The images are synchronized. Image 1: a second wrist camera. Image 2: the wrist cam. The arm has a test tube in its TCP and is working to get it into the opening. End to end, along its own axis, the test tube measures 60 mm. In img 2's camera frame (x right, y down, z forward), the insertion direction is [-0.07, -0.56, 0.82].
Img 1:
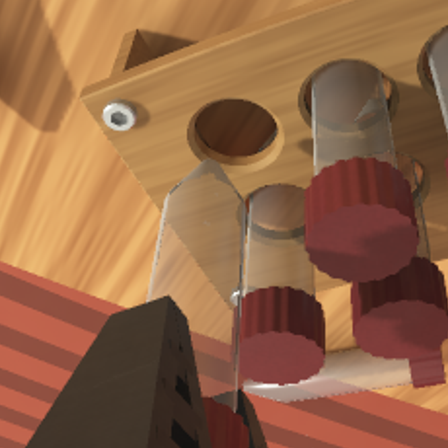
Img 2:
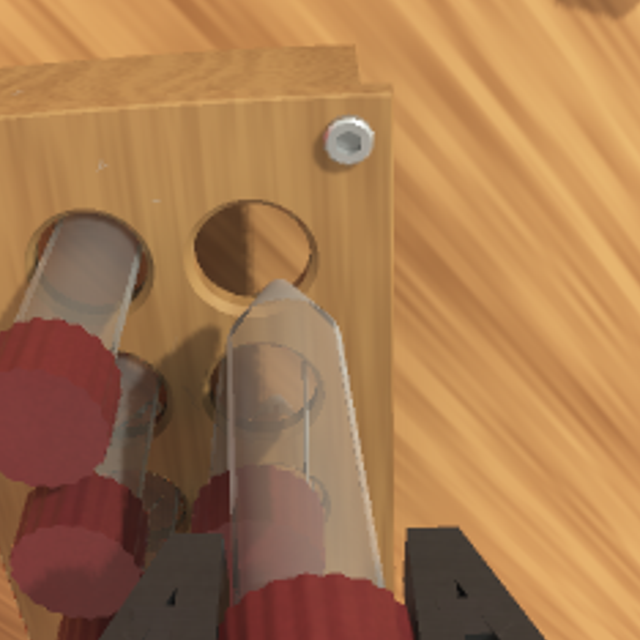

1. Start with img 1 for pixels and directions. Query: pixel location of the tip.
(210,166)

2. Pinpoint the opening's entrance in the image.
(235,137)

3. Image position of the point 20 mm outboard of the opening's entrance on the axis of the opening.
(228,216)

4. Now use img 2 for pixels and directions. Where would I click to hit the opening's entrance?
(250,260)

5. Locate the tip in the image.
(279,290)

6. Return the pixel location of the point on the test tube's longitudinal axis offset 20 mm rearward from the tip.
(289,397)

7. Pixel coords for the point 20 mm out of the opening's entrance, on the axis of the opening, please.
(243,348)

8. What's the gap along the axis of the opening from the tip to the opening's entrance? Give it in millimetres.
11.3 mm

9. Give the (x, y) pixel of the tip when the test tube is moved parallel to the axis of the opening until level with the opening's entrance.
(280,244)

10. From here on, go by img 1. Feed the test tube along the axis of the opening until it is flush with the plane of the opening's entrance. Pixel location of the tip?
(215,124)

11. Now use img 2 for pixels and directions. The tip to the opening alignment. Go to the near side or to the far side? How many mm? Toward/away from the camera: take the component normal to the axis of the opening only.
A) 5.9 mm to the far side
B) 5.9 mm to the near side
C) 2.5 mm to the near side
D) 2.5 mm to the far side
D

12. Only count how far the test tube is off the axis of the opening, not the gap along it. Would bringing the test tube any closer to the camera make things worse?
Yes

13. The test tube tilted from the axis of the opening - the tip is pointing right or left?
left

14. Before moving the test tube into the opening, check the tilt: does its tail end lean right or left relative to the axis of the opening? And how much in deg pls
4° right

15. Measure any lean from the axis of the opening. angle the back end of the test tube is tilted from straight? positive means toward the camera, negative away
-2°

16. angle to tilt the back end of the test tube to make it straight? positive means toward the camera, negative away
+2°

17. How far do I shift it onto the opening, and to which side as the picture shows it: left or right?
3.6 mm to the left

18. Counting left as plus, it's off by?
-3.6 mm

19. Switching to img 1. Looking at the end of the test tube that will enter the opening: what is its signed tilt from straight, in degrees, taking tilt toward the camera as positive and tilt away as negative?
-4°

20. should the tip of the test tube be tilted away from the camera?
no
